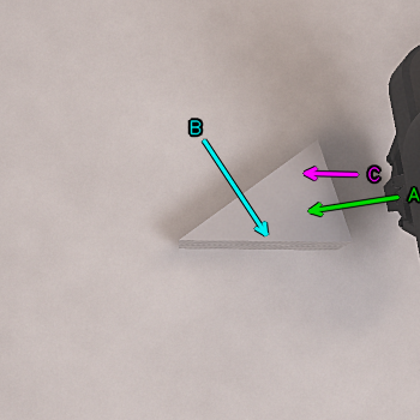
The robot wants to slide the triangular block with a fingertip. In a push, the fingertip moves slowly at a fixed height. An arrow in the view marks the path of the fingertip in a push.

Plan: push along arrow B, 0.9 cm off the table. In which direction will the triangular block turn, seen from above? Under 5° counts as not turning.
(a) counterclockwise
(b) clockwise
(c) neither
a
